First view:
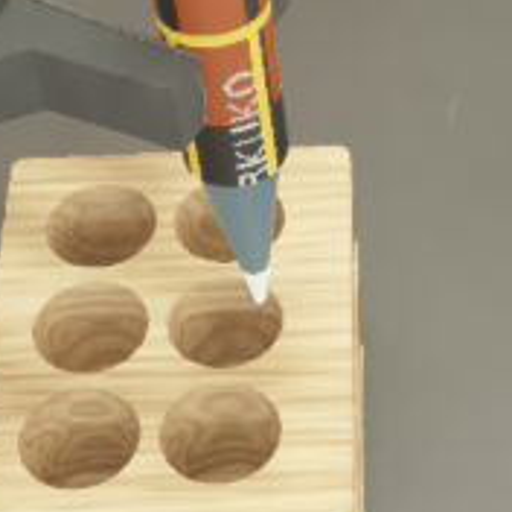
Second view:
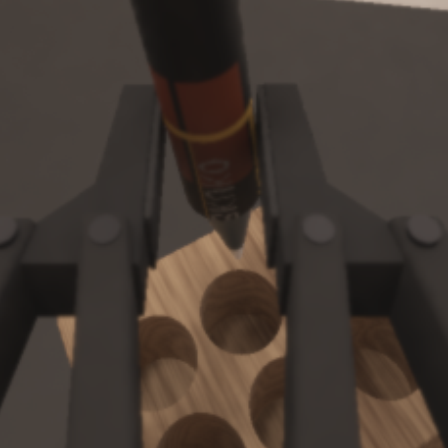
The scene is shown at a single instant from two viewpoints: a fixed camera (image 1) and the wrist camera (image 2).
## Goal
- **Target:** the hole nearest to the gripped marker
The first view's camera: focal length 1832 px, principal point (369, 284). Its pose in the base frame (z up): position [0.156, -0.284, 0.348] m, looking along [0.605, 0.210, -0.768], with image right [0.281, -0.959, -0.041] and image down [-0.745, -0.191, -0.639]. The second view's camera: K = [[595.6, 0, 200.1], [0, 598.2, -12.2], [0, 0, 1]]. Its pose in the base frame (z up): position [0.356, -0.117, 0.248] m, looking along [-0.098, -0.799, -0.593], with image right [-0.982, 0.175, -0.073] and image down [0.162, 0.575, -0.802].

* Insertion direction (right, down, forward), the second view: [0.07, 0.80, 0.59]
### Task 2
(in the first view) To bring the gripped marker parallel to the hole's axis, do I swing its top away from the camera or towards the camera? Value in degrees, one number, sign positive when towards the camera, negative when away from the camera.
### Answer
5.2
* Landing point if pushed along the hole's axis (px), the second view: (239, 277)
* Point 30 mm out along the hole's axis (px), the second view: (236, 245)
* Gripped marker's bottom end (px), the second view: (238, 256)
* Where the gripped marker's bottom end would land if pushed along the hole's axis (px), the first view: (265, 336)
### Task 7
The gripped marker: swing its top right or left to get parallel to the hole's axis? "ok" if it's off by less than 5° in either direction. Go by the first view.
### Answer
ok
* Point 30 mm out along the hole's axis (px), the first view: (207, 209)
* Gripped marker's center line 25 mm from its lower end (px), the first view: (243, 192)
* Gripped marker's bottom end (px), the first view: (260, 298)
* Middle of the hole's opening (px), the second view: (240, 309)
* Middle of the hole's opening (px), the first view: (225, 321)
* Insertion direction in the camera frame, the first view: [0.04, 0.64, 0.77]
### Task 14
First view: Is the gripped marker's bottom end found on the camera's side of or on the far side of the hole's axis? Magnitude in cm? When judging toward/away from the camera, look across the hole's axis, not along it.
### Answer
0.49 cm to the camera's side
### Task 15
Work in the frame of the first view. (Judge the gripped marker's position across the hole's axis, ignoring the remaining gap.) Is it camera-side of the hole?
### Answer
Yes.
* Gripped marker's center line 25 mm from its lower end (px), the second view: (227, 205)
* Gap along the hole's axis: 1.07 cm
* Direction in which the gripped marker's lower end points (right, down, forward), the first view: [0.07, 0.70, 0.71]
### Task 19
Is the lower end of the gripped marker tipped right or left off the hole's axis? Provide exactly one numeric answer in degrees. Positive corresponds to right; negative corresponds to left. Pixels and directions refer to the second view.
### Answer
3.7
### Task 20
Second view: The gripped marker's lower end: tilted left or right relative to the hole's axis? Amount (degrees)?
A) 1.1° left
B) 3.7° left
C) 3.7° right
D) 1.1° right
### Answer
C
